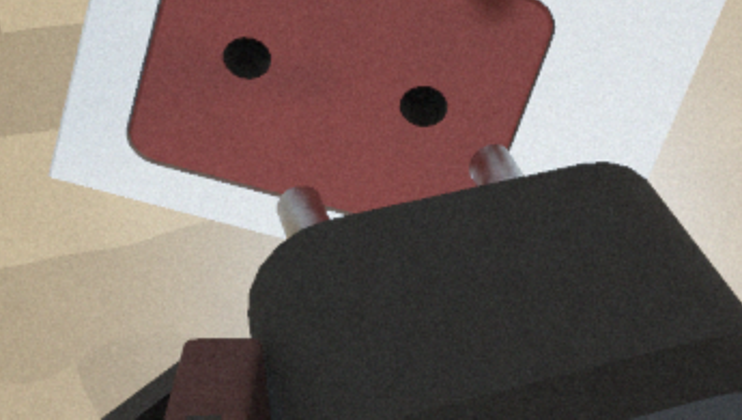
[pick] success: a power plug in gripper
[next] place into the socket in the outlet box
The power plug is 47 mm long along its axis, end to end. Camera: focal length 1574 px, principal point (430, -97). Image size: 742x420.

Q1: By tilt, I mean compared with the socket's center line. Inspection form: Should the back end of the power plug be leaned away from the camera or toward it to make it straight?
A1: The back end should be leaned 4° away from the camera.

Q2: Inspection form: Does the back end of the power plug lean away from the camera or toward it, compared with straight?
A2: The back end leans 4° toward the camera.

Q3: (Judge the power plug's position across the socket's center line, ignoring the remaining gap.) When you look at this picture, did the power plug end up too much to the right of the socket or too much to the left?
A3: right

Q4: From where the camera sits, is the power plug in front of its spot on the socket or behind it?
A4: behind

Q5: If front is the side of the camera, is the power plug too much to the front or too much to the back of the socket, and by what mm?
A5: Too much to the back, 1 mm.

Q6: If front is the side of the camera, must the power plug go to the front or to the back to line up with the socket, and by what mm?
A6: To the front, 1 mm.

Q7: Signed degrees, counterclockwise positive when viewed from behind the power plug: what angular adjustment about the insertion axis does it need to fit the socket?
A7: -19

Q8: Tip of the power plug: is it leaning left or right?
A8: Left.

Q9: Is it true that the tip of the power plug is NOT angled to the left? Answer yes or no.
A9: no
